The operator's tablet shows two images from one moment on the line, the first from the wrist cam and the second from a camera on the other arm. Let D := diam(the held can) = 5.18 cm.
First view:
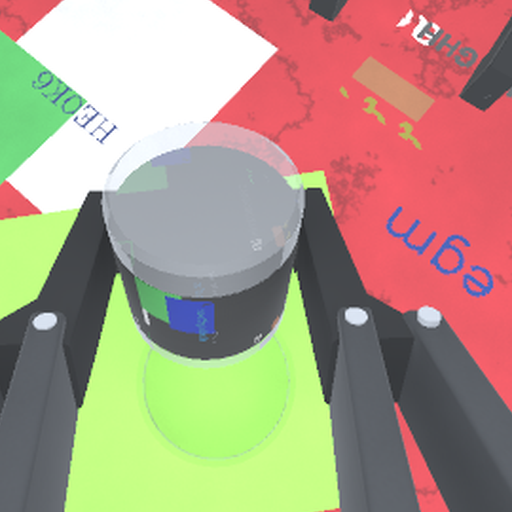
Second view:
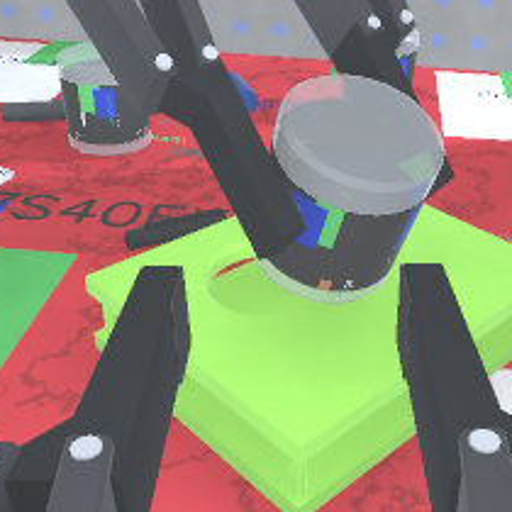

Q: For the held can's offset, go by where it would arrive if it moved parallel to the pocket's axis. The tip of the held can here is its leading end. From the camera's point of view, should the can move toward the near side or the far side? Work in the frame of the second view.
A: Toward the far side.
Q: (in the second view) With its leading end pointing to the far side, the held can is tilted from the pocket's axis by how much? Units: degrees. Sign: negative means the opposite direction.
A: 18
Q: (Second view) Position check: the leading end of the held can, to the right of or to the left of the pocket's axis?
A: Right
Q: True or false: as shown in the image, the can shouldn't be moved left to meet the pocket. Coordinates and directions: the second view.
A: False
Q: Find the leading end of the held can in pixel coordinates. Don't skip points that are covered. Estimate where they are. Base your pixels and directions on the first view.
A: [208, 296]
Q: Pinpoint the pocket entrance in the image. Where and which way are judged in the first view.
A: [215, 379]
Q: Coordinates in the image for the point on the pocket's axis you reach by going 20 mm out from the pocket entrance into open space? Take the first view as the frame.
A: [214, 379]
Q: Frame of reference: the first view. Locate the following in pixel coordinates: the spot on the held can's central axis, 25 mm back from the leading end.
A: [206, 255]
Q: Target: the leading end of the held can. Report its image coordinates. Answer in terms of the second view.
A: [320, 248]
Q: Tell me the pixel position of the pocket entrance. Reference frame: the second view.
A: [275, 275]
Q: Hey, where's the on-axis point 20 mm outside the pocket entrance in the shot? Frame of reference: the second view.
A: [275, 231]
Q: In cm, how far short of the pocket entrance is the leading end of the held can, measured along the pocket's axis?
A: 2.55 cm
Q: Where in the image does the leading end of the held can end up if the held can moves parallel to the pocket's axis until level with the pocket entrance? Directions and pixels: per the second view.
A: [317, 306]
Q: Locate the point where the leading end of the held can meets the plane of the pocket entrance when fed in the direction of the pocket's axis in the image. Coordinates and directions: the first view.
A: [211, 306]
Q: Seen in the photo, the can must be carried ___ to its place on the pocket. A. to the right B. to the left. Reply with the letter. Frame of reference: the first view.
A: A
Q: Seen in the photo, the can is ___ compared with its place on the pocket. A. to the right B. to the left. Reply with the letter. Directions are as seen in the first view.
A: B
